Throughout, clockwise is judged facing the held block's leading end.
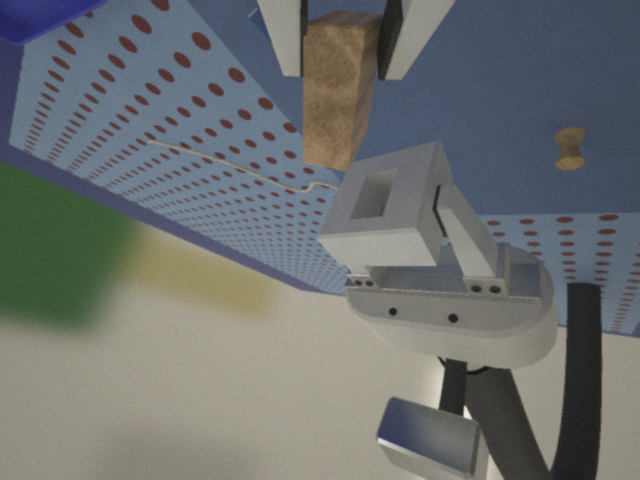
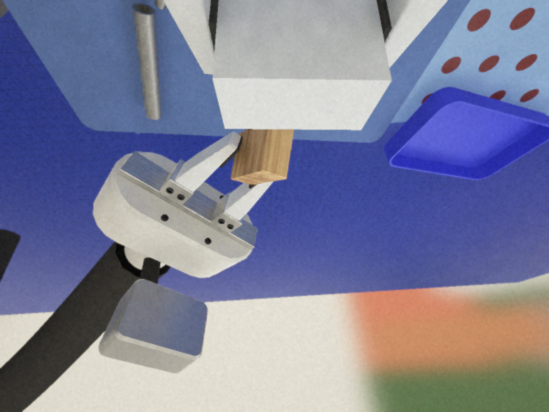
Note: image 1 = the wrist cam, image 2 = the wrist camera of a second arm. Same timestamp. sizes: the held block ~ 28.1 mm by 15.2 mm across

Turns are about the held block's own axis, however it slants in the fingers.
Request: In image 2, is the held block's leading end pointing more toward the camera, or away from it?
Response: toward
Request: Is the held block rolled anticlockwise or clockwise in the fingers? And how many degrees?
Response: 20° anticlockwise
